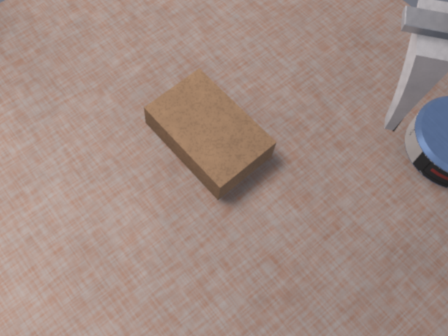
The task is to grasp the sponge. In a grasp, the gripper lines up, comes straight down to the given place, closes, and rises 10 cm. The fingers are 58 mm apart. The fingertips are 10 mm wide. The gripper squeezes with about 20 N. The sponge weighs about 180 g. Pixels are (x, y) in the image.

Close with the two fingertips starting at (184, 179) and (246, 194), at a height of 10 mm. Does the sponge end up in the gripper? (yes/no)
no
